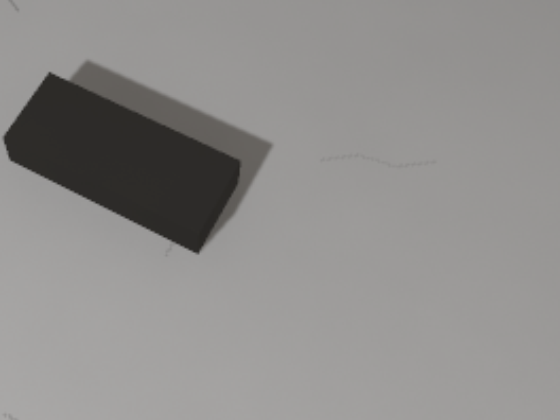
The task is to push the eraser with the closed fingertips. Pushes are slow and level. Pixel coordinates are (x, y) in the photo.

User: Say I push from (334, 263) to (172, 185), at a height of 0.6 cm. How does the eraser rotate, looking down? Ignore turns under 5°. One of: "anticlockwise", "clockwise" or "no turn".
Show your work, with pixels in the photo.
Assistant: In the photo, it goes mostly left.
The center of mass is at (121, 160).
The push's line passes through the center of mass.
Pushing left, through the center of mass, slides it with almost no turn.
Answer: no turn
